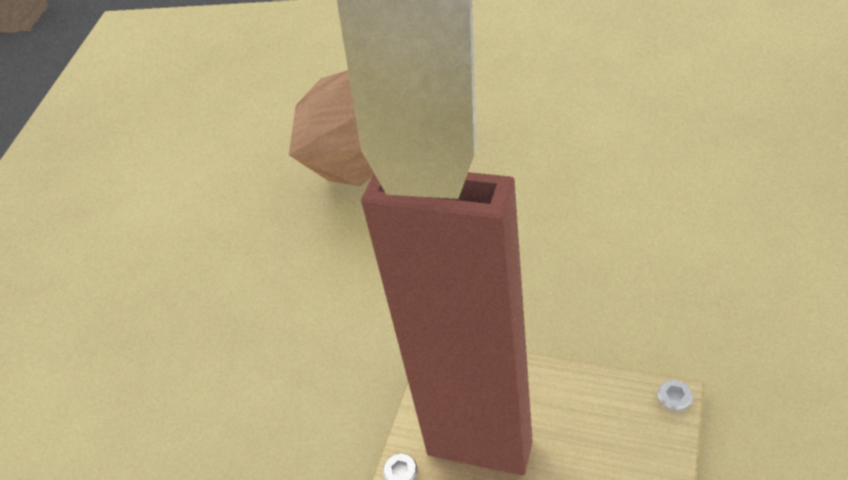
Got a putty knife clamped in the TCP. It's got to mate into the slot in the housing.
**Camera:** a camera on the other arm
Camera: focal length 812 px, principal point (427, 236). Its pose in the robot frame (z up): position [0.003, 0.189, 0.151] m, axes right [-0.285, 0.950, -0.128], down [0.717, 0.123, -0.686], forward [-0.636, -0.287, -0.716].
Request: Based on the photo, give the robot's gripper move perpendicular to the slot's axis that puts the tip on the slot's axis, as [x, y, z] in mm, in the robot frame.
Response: [-4.0, 0.4, 0.0]
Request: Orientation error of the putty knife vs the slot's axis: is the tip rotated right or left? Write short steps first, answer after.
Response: Tip at (422, 193)
20 mm back along its center line: (410, 66)
If it were straight, that would be at (399, 66)
The difference has a component of 11.0 px right
At about 8.8 px/mm, that's 11.0 / 8.8 = 1.2 mm
Its upper end leans asin(1.2 / 20) = 3° that way, so its tip points left
Answer: left
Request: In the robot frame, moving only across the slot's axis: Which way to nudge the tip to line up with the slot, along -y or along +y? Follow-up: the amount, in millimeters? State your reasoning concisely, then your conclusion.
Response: Move right ≈ 2.0 mm, along [-0.40, 0.92, 0.00]
Move to the far side ≈ 3.5 mm, along [-0.92, -0.40, 0.00]
y: 2.0 × 0.92 + 3.5 × -0.4 = 0.4 mm
Answer: 0.4 mm +y
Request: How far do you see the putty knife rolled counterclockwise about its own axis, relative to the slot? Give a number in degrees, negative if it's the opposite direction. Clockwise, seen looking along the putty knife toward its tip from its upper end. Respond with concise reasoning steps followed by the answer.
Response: Across its tip, its midline runs from (387, 191) to (458, 195)
Matched to the slot, that would run from (388, 188) to (457, 199)
So it's rolled about 8° counterclockwise
Answer: 8
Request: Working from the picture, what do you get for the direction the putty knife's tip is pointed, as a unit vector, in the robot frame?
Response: [0.01, -0.06, -1.00]
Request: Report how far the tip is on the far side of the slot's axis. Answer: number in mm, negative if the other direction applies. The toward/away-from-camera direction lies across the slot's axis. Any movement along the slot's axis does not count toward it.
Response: -3.5
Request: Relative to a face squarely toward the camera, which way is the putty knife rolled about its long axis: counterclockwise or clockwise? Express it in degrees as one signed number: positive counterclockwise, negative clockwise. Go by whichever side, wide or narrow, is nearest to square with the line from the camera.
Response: -13
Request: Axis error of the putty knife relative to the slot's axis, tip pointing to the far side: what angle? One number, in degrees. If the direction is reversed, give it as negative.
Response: 1
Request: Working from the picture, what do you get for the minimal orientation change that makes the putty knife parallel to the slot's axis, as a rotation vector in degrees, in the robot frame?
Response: [4, 1, 0]
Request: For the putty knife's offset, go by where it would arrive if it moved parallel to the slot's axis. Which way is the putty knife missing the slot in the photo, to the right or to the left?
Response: It's missing it to the left.
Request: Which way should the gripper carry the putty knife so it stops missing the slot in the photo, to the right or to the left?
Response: It should carry it to the right.
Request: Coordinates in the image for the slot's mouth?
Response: (436, 187)
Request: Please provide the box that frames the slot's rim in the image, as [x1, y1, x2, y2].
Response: [377, 171, 497, 204]
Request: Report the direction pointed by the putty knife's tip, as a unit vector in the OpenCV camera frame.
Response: [0.06, 0.69, 0.72]
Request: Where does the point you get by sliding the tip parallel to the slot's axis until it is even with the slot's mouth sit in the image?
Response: (425, 207)
